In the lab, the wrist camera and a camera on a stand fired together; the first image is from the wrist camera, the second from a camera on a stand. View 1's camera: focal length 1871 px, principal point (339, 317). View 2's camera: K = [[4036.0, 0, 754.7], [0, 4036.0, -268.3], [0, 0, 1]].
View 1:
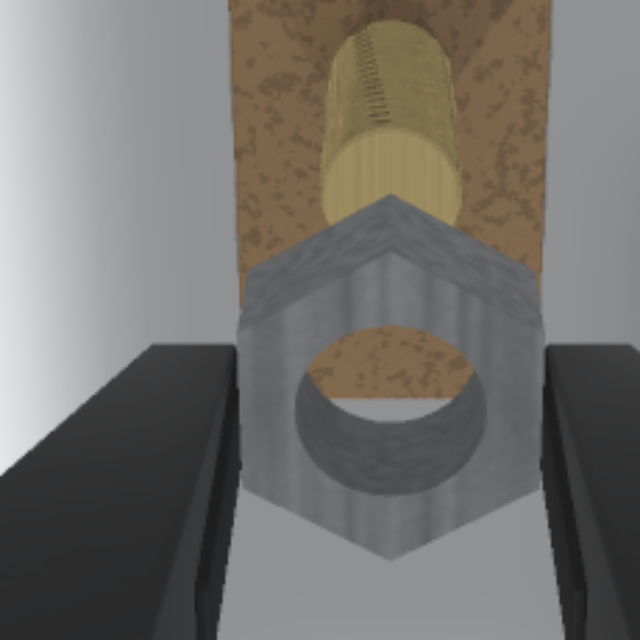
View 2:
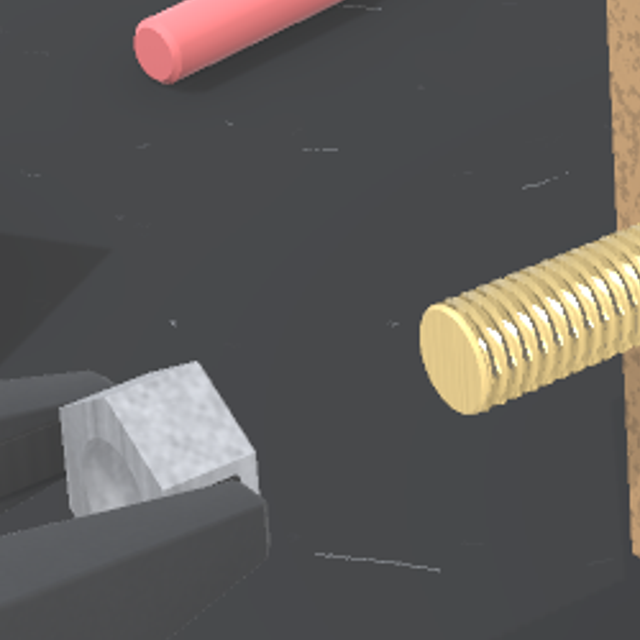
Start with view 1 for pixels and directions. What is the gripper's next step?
It's lined up and straight, so guide it straight on.
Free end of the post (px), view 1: (390, 195)
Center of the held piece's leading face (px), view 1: (390, 343)
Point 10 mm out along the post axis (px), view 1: (390, 241)
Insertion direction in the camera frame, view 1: [0.02, -0.42, 0.91]
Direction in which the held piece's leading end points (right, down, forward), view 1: [0.02, -0.42, 0.91]
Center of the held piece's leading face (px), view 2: (208, 461)
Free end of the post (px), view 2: (450, 361)
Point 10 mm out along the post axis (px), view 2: (366, 395)
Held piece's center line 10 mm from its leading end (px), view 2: (117, 498)
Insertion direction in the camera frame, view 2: [0.78, -0.25, 0.57]
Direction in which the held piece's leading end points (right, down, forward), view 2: [0.78, -0.25, 0.57]
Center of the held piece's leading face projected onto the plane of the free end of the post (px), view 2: (450, 361)
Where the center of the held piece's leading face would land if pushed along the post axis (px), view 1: (390, 194)
